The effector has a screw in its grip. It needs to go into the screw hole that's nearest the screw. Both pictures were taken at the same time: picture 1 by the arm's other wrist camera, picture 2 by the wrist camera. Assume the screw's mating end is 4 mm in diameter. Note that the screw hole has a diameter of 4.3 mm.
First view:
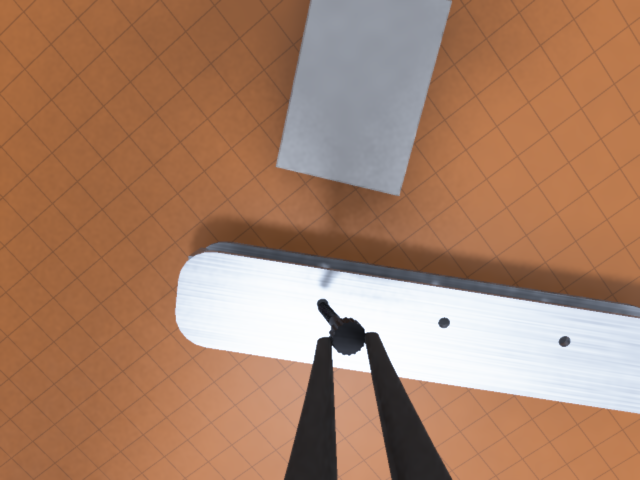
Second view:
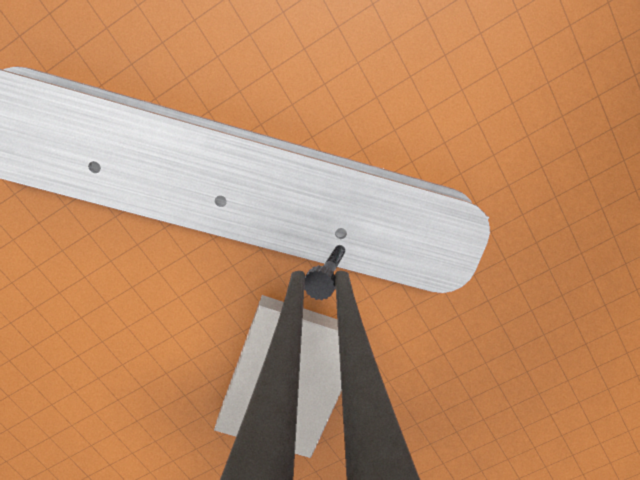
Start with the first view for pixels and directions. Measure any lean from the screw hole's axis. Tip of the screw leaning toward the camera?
No

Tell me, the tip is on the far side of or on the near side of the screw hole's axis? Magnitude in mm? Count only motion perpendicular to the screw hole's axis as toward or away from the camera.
near side, 2.5 mm

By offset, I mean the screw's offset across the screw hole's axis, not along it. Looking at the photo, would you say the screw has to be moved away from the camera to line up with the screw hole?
Yes

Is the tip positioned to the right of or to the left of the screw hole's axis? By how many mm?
right, 0.2 mm

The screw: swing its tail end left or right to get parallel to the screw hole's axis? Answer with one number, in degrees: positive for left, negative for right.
15

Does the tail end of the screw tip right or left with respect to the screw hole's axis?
right
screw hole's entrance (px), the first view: [322, 304]
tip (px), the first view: [323, 307]
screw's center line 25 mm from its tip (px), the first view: [346, 334]
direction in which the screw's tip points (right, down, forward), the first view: [-0.24, -0.14, 0.96]
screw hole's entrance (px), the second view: [340, 233]
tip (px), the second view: [340, 249]
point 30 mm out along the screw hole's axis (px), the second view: [344, 266]
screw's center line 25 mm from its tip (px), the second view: [321, 281]
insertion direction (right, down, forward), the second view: [0.00, -0.34, 0.94]
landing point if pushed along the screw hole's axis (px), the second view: [339, 239]
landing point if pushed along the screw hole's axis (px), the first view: [323, 297]
